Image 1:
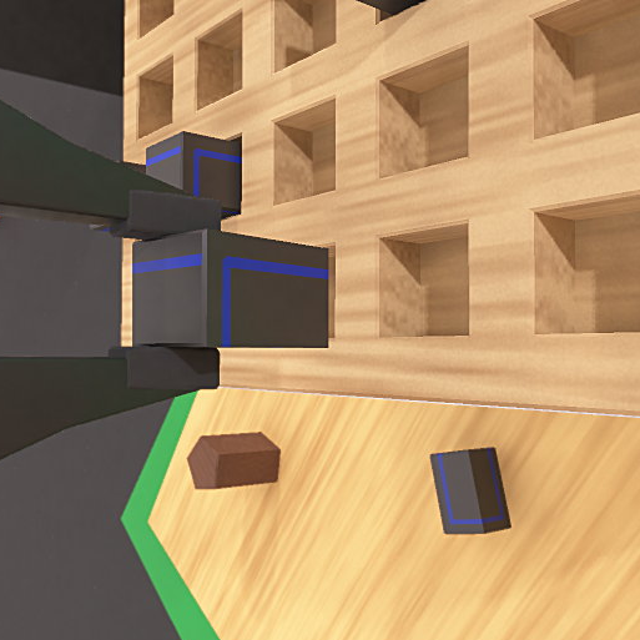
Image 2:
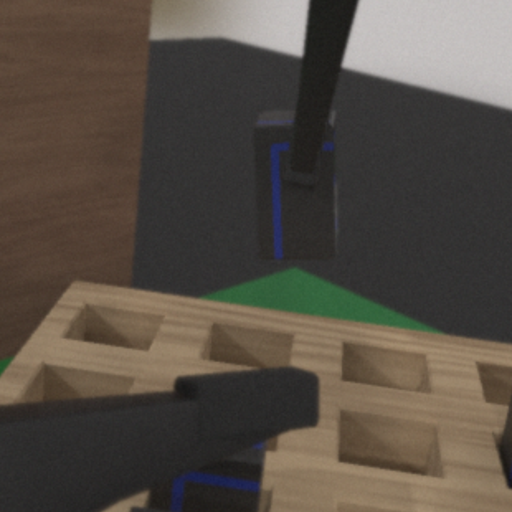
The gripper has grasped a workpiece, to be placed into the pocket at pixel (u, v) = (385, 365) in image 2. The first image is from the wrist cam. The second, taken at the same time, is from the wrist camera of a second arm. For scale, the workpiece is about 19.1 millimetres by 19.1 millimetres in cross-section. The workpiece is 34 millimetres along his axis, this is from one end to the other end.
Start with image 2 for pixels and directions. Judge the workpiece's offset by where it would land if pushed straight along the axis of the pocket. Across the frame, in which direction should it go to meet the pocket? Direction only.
right

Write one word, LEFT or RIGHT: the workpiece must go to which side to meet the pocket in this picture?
RIGHT

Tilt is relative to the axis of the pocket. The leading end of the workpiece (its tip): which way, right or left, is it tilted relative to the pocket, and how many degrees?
Right, 9°

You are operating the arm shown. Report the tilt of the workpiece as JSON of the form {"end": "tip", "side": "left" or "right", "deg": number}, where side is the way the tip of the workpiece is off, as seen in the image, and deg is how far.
{"end": "tip", "side": "right", "deg": 9}

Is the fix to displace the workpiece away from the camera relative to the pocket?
No

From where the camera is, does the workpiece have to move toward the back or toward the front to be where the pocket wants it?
front
